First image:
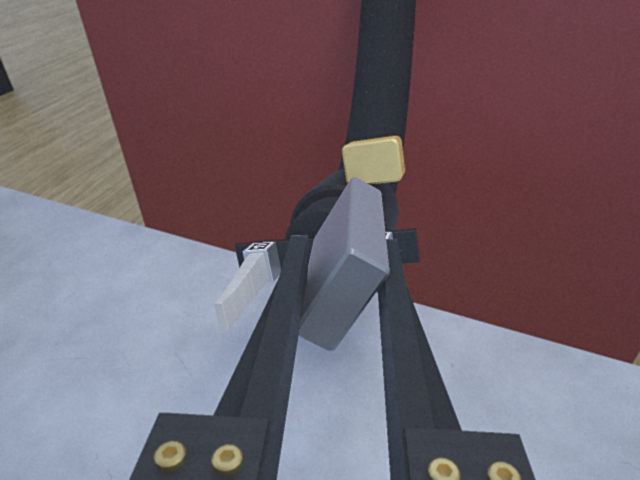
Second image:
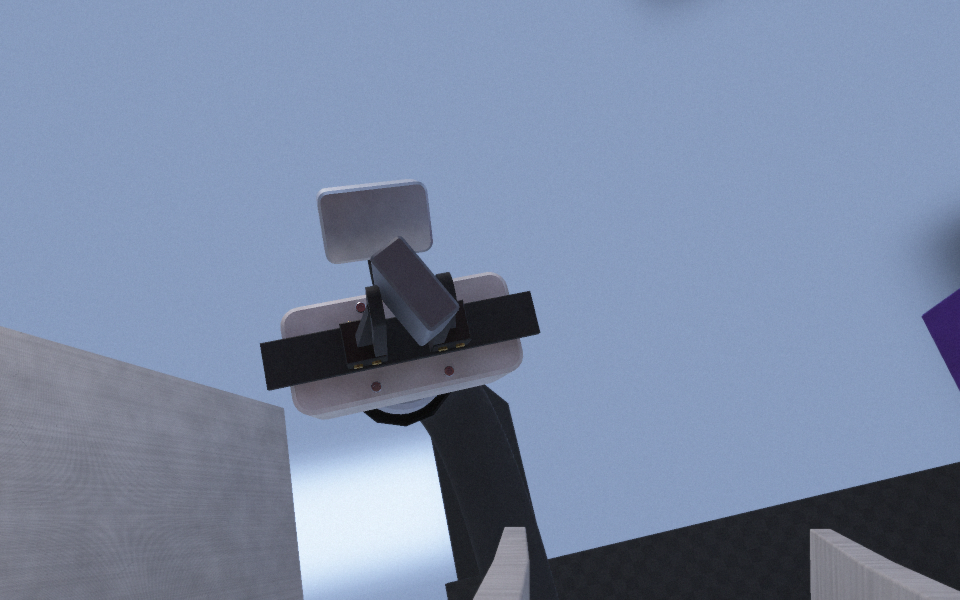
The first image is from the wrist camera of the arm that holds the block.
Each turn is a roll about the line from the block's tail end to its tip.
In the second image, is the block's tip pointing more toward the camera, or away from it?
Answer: toward

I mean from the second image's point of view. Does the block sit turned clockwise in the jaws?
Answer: no

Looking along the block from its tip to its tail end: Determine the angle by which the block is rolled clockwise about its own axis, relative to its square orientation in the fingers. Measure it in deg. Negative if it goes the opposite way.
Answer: -28

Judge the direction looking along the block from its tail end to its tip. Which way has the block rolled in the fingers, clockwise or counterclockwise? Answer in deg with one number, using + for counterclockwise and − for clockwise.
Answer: -28

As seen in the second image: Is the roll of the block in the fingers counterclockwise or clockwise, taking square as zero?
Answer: counterclockwise
